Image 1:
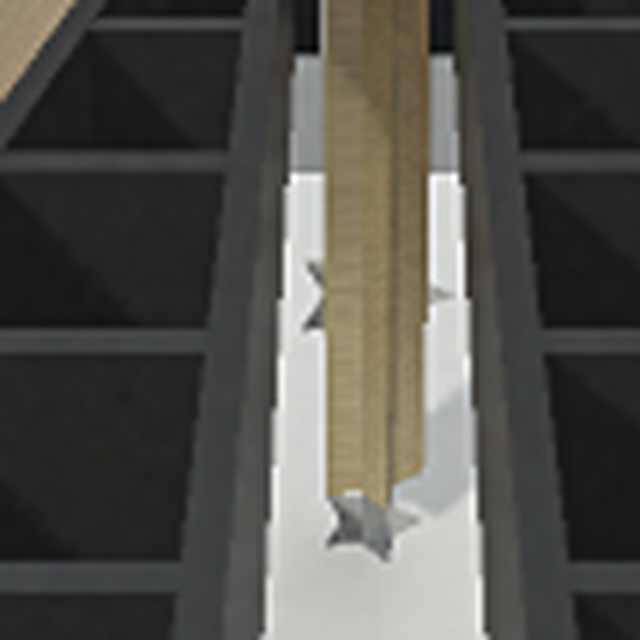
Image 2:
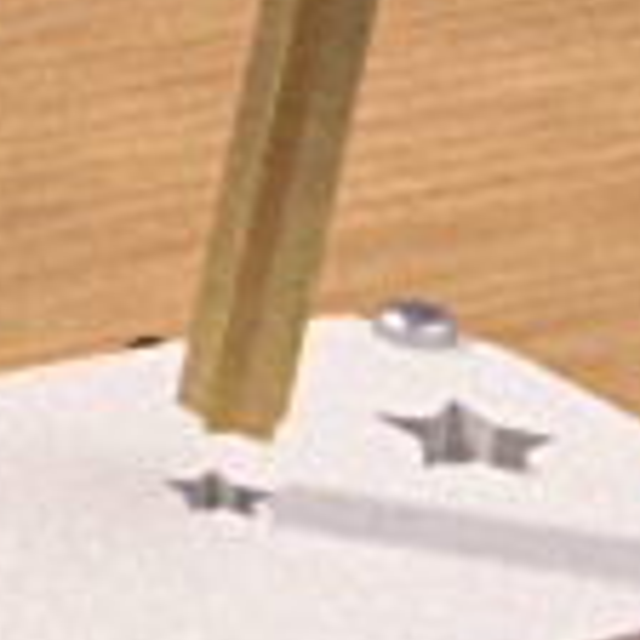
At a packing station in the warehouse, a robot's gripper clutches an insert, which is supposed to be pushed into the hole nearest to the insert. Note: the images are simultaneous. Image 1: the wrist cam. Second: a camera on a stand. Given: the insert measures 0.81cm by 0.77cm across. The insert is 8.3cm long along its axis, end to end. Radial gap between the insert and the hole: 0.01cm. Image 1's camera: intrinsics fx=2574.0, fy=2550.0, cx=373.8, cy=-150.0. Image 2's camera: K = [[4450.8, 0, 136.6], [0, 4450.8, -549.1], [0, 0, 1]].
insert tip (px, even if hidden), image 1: (370, 477)
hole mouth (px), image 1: (370, 520)
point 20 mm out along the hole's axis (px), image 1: (370, 347)
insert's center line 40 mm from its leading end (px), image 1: (371, 79)
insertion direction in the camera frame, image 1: [0.00, 0.81, 0.58]
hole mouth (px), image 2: (218, 494)
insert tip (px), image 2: (231, 424)
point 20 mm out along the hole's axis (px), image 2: (267, 223)
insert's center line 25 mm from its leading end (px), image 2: (306, 82)
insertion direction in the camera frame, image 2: [-0.16, 0.97, 0.18]
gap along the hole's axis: 5 mm
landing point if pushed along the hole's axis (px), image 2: (218, 494)
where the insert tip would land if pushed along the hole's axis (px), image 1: (370, 520)
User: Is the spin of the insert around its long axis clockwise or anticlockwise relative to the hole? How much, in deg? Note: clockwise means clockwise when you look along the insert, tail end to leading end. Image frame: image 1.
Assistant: 0°
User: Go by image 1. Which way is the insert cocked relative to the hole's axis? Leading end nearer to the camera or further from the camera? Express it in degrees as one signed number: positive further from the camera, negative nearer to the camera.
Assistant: -3
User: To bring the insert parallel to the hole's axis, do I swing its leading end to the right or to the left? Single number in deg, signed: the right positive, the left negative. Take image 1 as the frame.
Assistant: 0
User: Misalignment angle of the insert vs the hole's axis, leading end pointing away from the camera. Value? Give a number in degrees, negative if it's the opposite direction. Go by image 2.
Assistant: -2
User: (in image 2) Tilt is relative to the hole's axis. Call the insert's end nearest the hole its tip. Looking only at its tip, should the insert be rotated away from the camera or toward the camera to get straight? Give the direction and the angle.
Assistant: Away from the camera, 2°
